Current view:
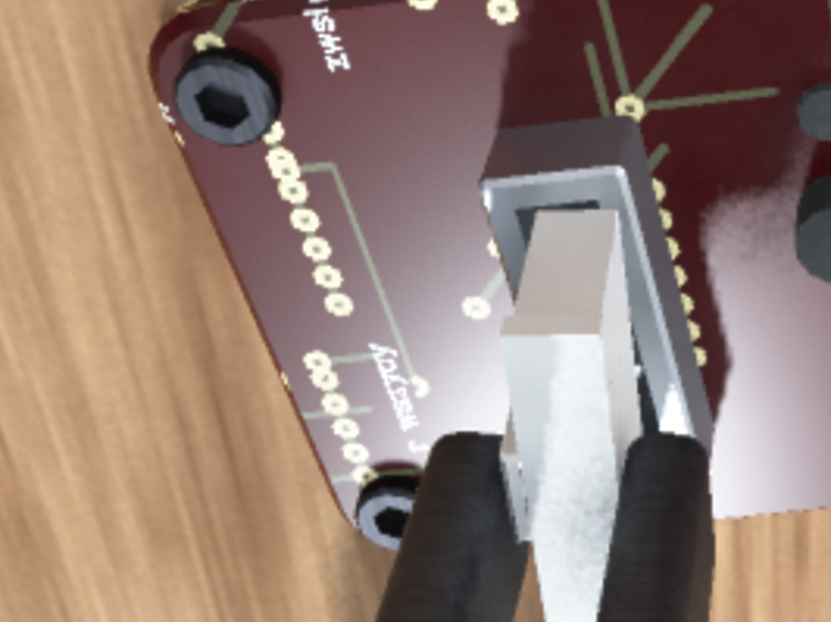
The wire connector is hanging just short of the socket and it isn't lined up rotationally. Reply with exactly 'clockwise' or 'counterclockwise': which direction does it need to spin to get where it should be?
counterclockwise
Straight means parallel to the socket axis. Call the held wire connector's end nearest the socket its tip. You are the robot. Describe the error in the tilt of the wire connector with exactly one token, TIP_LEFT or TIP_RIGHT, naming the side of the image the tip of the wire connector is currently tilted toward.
TIP_LEFT
